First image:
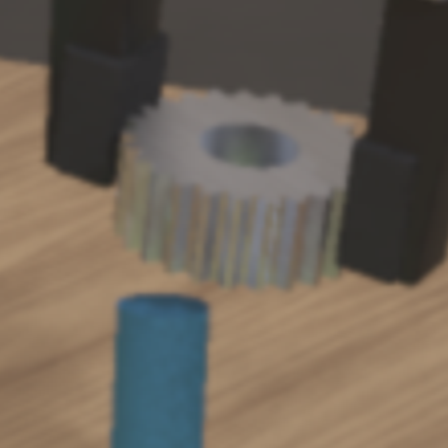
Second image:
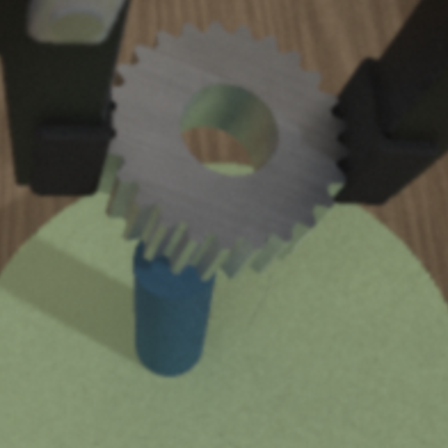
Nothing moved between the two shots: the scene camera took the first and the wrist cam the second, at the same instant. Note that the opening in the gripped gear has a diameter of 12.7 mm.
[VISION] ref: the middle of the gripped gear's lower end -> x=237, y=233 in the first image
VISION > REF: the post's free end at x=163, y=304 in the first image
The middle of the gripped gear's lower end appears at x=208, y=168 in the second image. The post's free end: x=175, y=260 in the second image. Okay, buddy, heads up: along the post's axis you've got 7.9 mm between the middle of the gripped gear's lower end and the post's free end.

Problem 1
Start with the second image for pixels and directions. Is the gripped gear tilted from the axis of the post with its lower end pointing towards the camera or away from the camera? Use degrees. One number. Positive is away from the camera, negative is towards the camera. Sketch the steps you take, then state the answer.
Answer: Lower end at x=208, y=168
10 mm back along its center line: x=226, y=135
If it were straight, that would be at x=212, y=125
The difference has a component of 7.8 px towards the camera
At about 6.49 px/mm, that's 7.8 / 6.49 = 1.2 mm
Its back end leans asin(1.2 / 10) = 7° that way, so its lower end points away from the camera
Final answer: 7
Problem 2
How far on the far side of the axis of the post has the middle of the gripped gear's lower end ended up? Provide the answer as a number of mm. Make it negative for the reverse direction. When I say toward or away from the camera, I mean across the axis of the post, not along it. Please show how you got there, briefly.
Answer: The second image: lower end at x=208, y=168, post at x=175, y=260
The first image: lower end at x=237, y=233, post at x=163, y=304
Let g be the gap along the axis, d the offset away from the second image's camera, and s the offset to the right in the second image
s ≈ 3.5 mm
In the second image it looks 12.7 mm out along the axis: 0.45 g + 0.89 d - 0.03 s = 12.7
In the first image it looks 9.2 mm out along the axis: 0.97 g + 0.21 d - 0.15 s = 9.2
Solving: g = 7.8 mm, d = 10.5 mm
Final answer: 10.5
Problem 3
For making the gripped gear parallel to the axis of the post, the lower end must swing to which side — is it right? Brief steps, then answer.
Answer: Lower end at x=208, y=168
10 mm back along its center line: x=226, y=135
If it were straight, that would be at x=212, y=125
The difference has a component of 13.7 px right
At about 7.92 px/mm, that's 13.7 / 7.92 = 1.7 mm
Its back end leans asin(1.7 / 10) = 10° that way, so its lower end points left
Final answer: Yes
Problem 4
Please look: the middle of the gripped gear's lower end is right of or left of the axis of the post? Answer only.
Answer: Right
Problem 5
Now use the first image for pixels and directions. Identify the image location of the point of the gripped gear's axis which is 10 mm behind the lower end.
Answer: x=247, y=160
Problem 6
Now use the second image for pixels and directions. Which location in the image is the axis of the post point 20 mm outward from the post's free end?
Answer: x=179, y=184
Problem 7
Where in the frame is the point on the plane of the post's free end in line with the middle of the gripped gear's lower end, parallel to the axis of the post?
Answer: x=205, y=198
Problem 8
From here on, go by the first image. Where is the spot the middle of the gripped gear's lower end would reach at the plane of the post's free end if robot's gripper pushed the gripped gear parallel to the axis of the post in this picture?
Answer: x=234, y=294
